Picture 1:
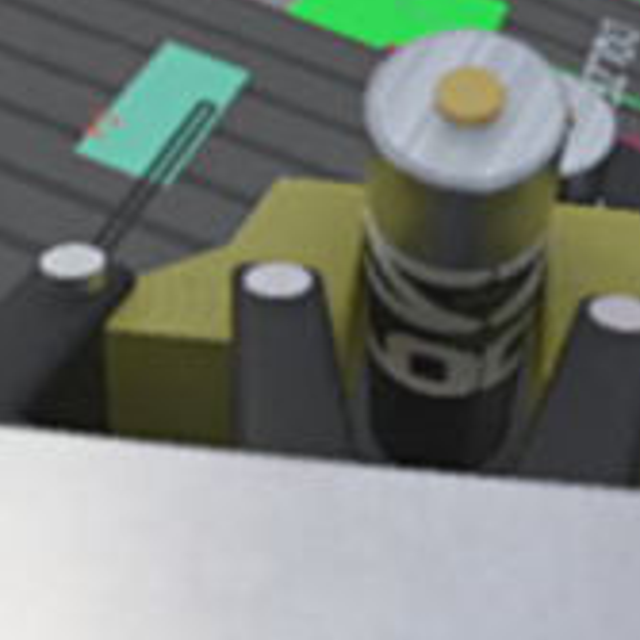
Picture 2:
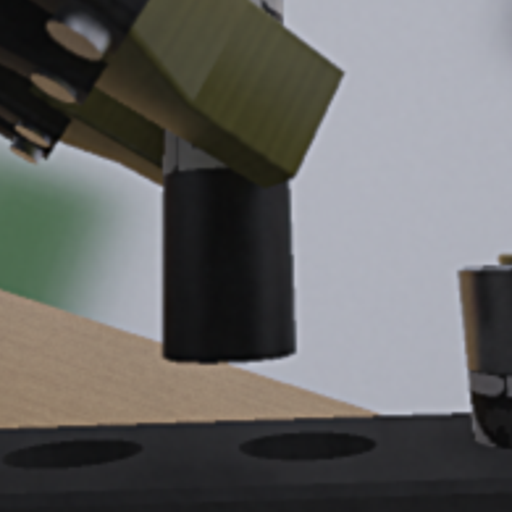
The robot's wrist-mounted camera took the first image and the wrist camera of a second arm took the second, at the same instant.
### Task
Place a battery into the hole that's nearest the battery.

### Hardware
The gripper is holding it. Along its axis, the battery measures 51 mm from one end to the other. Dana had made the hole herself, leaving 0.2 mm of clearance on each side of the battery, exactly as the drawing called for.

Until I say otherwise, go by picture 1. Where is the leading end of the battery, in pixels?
(438, 415)
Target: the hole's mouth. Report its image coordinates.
(438, 380)
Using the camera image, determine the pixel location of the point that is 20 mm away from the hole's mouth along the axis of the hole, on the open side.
(444, 285)
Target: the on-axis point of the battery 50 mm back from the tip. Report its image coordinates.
(468, 102)
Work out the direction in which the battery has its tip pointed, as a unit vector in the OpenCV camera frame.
[-0.05, 0.47, 0.88]
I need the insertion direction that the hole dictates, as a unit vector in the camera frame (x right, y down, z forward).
[-0.04, 0.47, 0.88]
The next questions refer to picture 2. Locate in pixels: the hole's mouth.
(307, 445)
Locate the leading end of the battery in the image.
(229, 357)
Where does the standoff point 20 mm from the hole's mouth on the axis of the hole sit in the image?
(298, 251)
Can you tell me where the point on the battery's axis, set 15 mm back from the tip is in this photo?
(227, 212)
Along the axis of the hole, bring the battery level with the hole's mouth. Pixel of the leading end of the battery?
(231, 455)
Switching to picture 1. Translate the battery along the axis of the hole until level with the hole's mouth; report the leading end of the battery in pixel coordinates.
(436, 453)
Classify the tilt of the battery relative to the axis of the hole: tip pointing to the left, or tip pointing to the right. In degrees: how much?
left, 1°
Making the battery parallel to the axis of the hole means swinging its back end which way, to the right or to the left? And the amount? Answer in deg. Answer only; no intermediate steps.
left, 1°
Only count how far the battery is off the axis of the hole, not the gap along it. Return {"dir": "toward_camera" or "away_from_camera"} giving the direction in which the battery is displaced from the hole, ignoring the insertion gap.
{"dir": "toward_camera"}
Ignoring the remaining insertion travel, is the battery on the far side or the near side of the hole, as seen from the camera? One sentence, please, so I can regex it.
It is on the near side.
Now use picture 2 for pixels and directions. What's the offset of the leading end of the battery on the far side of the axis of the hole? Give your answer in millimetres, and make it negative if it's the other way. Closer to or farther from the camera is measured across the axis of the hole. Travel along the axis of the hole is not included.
-3.5
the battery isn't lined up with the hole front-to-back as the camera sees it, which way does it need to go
back, away from the camera
